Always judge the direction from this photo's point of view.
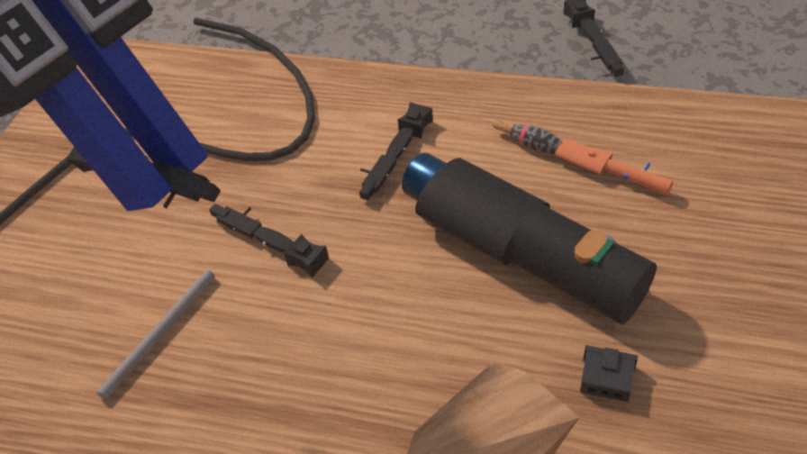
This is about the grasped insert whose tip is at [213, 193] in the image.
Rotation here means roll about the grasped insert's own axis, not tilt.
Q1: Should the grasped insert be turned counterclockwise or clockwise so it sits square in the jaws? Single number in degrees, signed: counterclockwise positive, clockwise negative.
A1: -21
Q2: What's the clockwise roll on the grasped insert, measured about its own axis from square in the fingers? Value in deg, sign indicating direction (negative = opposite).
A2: -21
